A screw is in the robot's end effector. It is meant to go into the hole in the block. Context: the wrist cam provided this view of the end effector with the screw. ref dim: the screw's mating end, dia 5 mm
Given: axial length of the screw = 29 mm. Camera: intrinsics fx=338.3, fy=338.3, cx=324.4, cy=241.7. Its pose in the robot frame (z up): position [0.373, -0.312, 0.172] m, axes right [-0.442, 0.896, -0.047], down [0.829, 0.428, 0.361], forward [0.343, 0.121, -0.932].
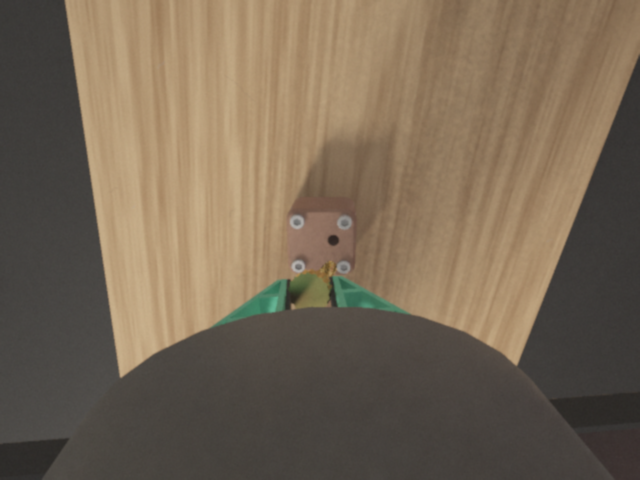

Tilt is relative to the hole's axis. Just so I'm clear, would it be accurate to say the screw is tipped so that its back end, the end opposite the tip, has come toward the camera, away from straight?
Yes
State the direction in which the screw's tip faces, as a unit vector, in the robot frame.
[0.08, 0.24, -0.97]
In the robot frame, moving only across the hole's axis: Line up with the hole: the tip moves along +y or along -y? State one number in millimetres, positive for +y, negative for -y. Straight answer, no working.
2.0
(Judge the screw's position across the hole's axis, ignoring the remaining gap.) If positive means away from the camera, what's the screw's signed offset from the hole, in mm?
-4.2 mm
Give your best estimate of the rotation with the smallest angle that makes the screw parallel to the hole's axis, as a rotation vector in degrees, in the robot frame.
[-14, 5, 0]
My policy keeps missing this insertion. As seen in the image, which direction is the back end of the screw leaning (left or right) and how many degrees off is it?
Left, 11 degrees
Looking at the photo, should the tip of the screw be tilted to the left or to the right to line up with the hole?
To the left.
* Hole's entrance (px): (333,240)
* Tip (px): (330,267)
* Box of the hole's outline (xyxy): [327, 234, 339, 245]
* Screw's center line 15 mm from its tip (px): (320,279)
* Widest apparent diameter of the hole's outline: 12 px
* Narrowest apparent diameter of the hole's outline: 11 px
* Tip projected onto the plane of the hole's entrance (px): (333,231)
